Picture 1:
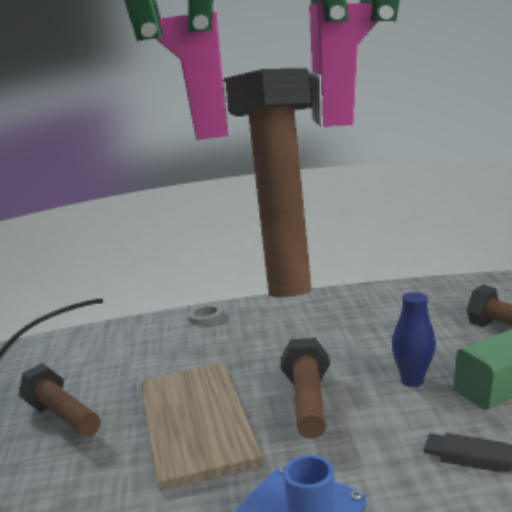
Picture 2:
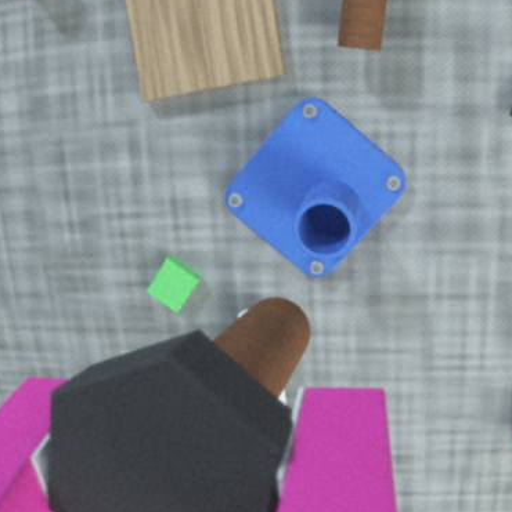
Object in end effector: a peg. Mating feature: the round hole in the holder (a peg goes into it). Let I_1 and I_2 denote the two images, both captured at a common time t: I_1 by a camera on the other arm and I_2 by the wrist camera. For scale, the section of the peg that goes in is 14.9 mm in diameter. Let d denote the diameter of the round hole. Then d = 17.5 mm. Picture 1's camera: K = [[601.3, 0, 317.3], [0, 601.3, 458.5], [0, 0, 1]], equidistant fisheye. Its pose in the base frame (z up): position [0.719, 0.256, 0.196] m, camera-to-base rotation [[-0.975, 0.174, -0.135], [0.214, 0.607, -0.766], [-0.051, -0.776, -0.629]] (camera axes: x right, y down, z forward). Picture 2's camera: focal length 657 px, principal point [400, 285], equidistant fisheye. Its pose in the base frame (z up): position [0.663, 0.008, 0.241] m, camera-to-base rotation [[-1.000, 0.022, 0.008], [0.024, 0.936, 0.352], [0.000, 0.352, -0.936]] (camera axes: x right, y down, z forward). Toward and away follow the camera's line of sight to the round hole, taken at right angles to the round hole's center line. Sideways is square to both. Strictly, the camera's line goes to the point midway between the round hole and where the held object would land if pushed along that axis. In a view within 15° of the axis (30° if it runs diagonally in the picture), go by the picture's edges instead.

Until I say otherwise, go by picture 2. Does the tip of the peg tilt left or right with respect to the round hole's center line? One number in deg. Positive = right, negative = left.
5
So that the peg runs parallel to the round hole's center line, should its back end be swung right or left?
Right
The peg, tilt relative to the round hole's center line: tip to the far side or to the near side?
Far side
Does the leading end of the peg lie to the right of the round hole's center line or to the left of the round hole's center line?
Left
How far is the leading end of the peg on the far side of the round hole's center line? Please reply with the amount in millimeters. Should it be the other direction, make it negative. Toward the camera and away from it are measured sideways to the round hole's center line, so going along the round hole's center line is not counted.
0.7
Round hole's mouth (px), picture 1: [308, 470]
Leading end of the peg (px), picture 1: [290, 292]
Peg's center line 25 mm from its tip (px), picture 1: [282, 220]
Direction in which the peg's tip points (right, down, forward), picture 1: [0.09, 0.88, 0.46]
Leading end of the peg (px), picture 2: [276, 331]
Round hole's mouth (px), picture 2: [324, 229]
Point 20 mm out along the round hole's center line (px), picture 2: [316, 247]
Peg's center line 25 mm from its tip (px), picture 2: [250, 362]
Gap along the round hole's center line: 80.1 mm
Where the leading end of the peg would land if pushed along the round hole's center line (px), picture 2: [319, 229]
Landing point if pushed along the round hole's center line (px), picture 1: [304, 471]
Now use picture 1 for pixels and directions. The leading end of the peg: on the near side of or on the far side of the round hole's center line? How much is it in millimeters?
0.2 mm to the near side
